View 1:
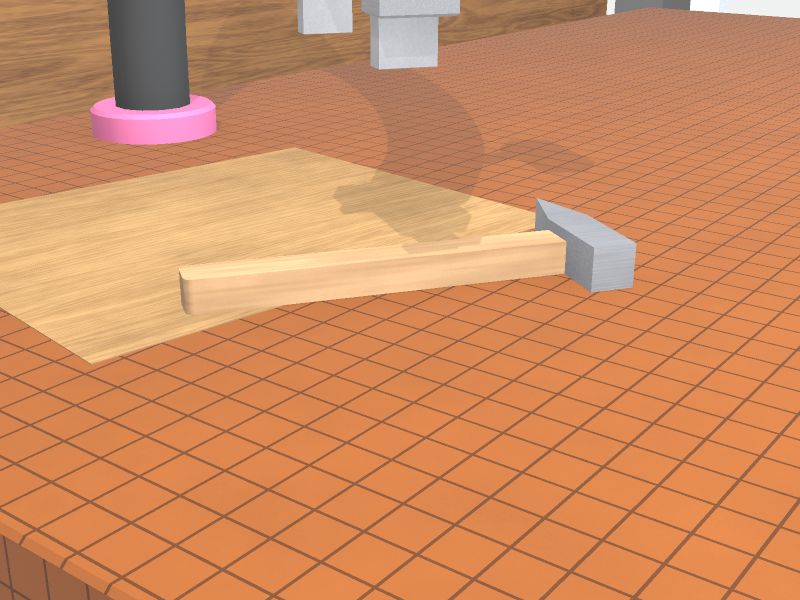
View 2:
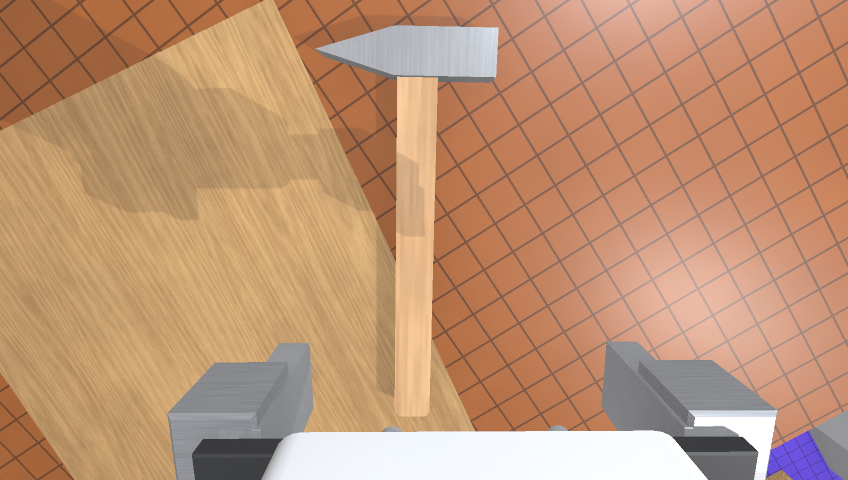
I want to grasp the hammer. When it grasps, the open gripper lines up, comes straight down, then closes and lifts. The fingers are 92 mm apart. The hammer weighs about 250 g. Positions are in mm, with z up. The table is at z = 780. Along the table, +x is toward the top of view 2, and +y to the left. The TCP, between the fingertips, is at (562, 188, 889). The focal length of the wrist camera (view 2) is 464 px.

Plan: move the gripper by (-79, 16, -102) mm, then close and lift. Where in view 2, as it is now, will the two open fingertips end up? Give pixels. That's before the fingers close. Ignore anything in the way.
(333, 413) and (495, 412)

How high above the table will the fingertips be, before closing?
7 mm

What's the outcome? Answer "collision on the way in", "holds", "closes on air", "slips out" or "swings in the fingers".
swings in the fingers

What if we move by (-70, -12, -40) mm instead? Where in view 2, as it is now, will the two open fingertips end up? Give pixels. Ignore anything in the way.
(370, 478) and (583, 477)

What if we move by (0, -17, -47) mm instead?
(379, 319) and (601, 318)

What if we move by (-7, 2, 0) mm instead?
(306, 395) and (595, 394)

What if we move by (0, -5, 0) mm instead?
(326, 376) and (618, 375)
